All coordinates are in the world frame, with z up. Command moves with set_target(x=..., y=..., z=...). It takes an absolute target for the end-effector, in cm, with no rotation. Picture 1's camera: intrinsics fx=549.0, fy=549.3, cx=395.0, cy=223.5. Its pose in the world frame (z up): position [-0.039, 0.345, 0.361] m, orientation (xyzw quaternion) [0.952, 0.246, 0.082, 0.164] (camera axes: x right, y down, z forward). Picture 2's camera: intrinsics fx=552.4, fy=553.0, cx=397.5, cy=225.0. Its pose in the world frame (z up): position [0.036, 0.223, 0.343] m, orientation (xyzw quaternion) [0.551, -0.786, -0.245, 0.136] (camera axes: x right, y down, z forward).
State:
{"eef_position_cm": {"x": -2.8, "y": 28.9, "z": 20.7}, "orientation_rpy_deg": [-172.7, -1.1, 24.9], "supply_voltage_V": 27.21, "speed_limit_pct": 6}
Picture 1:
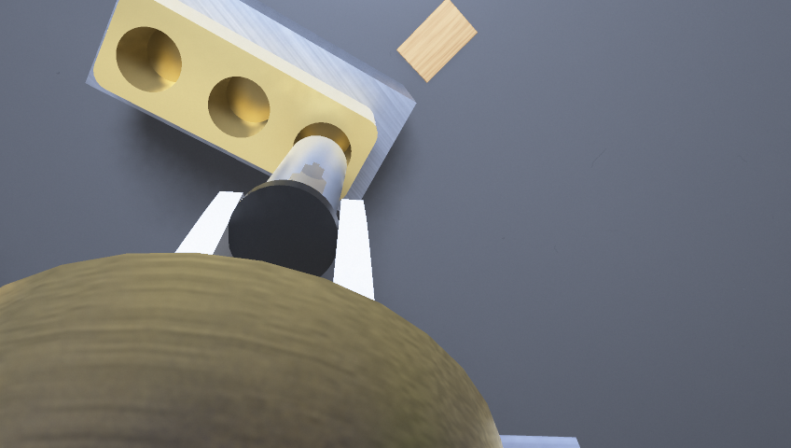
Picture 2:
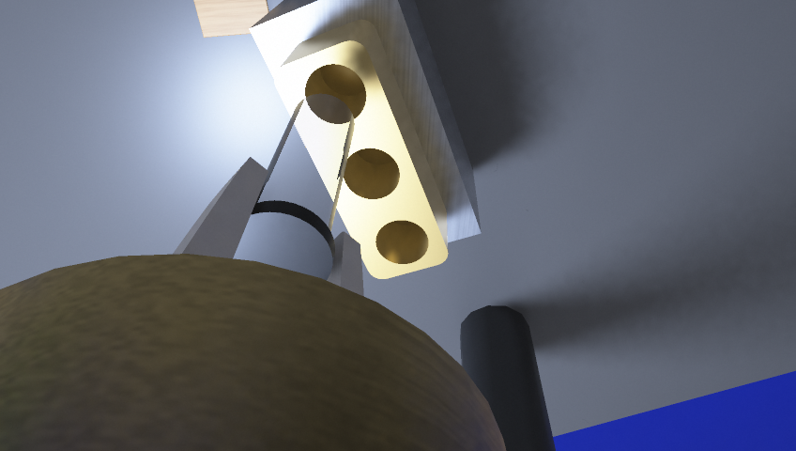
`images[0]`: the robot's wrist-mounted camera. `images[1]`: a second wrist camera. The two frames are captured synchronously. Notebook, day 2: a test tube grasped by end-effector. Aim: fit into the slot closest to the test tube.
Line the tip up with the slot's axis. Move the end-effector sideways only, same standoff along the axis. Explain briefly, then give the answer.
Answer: Now at {"x": -2.8, "y": 28.9, "z": 20.7}
Move by {"x": 0.1, "y": -0.1, "z": 0.0}
x: -2.8 + 0.1 = -2.7
y: 28.9 - 0.1 = 28.8
z: 20.7 + 0.0 = 20.7
Answer: set_target(x=-2.7, y=28.8, z=20.7)
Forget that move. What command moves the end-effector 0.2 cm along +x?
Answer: set_target(x=-2.6, y=28.9, z=20.7)
